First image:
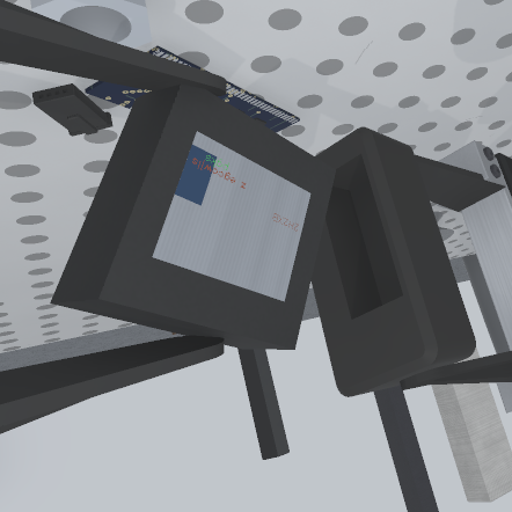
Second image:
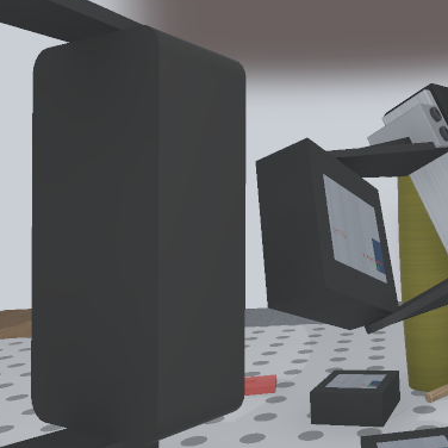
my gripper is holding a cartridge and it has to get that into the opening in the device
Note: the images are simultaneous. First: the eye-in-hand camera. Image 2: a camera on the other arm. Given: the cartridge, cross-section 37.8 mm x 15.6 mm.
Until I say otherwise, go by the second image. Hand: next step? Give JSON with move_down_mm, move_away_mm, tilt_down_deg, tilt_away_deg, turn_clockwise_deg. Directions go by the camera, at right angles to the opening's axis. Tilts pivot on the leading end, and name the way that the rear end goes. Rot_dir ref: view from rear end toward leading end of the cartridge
{"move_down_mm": 8.0, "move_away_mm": 0.6, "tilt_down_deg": -16, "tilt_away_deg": 1, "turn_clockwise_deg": -19}
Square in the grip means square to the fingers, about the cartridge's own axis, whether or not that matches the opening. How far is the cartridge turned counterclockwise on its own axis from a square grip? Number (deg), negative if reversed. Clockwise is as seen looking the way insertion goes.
7.7
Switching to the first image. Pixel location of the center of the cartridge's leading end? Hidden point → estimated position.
[291, 257]
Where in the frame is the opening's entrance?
[356, 234]
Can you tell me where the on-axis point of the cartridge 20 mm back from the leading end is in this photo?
[205, 221]
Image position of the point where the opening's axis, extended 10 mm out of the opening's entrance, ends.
[329, 230]
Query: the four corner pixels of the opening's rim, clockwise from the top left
[315, 181], [361, 153], [403, 295], [351, 319]
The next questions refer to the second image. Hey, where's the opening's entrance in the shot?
[205, 258]
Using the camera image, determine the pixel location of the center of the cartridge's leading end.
[288, 219]
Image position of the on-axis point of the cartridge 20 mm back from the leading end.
[335, 243]
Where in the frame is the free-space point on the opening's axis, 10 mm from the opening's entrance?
[241, 256]
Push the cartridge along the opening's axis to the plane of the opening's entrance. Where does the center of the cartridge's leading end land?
[207, 215]
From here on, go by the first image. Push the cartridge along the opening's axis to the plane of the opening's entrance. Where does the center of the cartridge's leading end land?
[366, 263]
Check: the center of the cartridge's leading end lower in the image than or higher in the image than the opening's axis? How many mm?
6.7 mm lower
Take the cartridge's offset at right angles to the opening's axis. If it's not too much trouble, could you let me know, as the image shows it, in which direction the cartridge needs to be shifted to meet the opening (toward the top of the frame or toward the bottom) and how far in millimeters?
Toward the top of the frame, 6.7 mm
